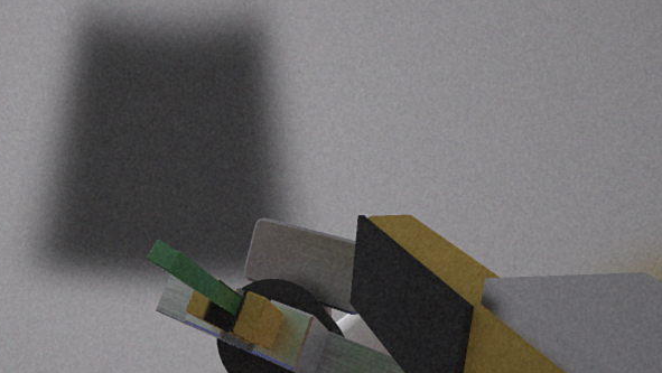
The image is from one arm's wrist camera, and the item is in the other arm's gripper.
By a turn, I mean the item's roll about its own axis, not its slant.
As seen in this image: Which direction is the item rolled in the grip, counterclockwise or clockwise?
Clockwise
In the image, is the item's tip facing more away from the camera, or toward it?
Toward
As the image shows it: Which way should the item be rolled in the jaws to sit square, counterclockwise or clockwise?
Counterclockwise
